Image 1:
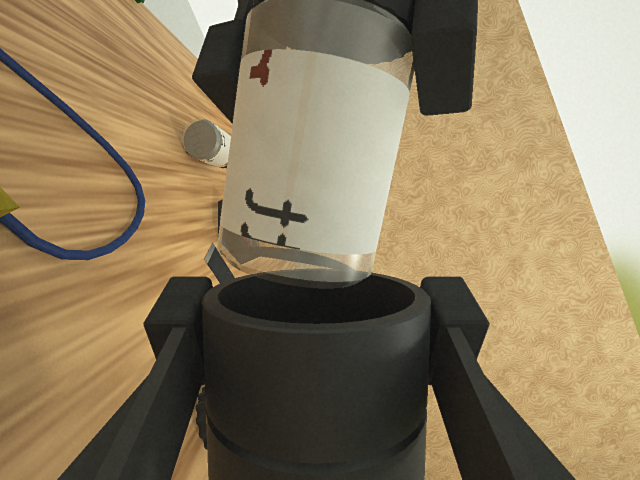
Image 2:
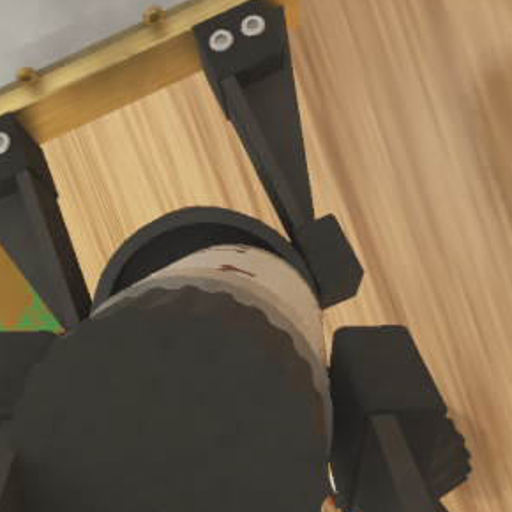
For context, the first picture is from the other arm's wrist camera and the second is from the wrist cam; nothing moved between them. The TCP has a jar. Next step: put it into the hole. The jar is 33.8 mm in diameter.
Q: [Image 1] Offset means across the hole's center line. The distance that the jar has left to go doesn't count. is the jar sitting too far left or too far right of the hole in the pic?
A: too far left
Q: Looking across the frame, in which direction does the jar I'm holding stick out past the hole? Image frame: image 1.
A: To the left.
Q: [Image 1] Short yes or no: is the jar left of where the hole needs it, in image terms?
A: Yes
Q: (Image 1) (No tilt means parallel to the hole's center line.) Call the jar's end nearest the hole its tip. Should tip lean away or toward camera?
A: toward
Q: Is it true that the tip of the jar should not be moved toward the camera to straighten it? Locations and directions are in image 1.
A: No
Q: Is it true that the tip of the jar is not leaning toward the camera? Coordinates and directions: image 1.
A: Yes
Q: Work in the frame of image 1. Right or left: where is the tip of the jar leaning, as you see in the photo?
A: left
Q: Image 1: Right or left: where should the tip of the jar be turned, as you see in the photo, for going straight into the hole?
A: right
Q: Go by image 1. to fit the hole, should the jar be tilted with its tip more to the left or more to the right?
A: right
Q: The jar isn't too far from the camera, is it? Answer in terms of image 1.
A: Yes, it is.
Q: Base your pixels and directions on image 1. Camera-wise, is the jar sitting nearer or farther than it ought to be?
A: farther
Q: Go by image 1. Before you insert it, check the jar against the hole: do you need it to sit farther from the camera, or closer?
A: Closer
